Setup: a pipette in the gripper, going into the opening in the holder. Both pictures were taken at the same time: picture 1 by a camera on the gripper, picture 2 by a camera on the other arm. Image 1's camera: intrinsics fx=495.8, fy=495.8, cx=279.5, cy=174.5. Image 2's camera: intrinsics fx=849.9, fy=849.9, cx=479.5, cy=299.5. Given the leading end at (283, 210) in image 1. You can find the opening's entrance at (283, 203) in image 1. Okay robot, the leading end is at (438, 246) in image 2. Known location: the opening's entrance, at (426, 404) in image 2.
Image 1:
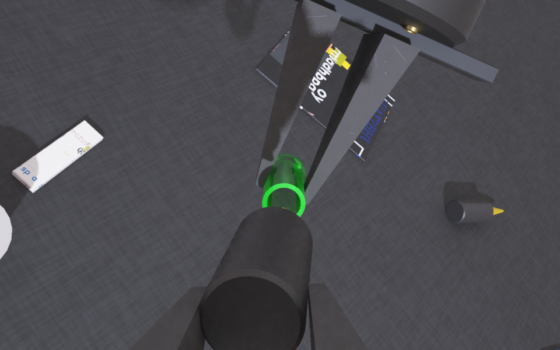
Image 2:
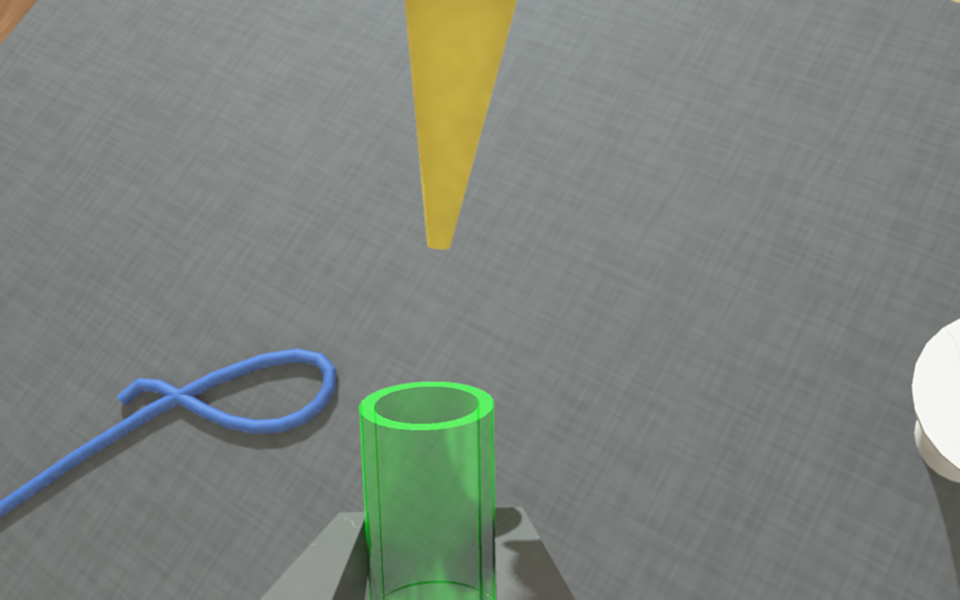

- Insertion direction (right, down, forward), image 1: [0.01, -0.32, 0.95]

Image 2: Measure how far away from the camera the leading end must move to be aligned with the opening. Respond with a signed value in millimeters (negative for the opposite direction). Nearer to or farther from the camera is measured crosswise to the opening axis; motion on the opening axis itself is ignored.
5.0

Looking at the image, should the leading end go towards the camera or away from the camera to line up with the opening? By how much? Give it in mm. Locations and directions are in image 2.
Away, 5.0 mm
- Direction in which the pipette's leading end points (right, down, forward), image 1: [0.10, -0.24, 0.97]

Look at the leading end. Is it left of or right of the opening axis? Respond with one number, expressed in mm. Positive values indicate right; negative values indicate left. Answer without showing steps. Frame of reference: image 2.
1.8

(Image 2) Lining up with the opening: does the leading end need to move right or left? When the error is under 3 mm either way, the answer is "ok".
ok
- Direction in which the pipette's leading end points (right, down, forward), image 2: [-0.10, 0.96, 0.28]

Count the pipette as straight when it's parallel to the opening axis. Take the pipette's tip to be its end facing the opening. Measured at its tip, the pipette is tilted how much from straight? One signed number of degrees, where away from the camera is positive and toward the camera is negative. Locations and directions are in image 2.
+2.9°

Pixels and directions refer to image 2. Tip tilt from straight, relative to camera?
2.9° away from the camera.

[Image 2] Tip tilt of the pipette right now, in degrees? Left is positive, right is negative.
+6.3°

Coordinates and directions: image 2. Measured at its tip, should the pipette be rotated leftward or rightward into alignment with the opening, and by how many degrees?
Rightward, 6.3°
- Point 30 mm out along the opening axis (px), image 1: (283, 241)
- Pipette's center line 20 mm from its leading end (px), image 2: (455, 48)
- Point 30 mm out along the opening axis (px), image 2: (418, 140)
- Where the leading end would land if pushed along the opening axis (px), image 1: (283, 189)
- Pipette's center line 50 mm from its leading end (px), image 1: (262, 281)
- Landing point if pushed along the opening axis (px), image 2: (443, 419)

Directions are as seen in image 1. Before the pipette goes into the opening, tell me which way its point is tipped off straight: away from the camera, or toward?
Away

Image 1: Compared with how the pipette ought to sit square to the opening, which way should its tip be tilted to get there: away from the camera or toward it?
Toward it

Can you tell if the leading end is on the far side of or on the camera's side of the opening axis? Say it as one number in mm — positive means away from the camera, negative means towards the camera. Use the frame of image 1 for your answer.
-5.3

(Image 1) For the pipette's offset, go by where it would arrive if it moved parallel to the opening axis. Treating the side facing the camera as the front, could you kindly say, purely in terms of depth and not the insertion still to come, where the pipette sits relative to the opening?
In front of it
